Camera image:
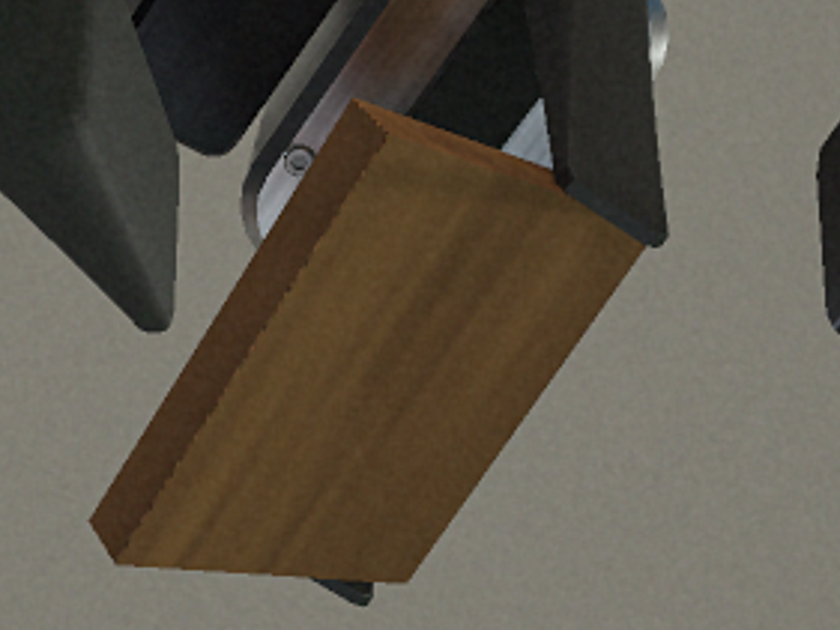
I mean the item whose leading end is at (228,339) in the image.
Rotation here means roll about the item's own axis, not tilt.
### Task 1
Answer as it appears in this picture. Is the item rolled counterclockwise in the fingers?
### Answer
yes
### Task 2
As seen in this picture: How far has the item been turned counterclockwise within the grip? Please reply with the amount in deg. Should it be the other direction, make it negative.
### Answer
4
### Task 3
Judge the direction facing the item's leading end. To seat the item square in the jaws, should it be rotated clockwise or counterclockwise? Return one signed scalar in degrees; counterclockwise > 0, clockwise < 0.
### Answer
-4
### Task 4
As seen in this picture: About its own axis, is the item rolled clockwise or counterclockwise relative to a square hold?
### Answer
counterclockwise
